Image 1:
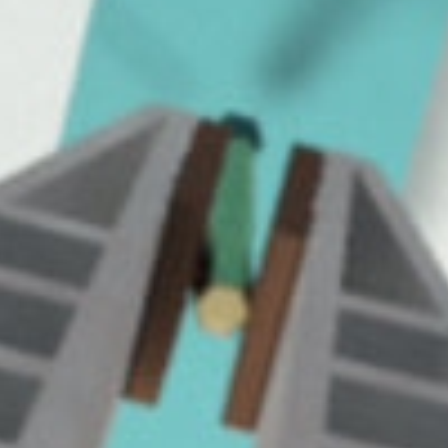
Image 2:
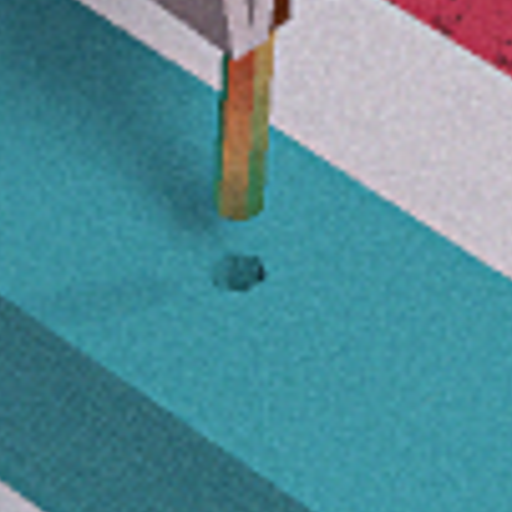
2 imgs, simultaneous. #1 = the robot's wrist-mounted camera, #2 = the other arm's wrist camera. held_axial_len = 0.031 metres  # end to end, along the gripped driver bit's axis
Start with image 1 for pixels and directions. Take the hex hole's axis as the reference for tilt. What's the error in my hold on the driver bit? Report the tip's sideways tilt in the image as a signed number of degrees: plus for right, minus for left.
-4°
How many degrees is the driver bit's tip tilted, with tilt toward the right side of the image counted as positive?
-4°
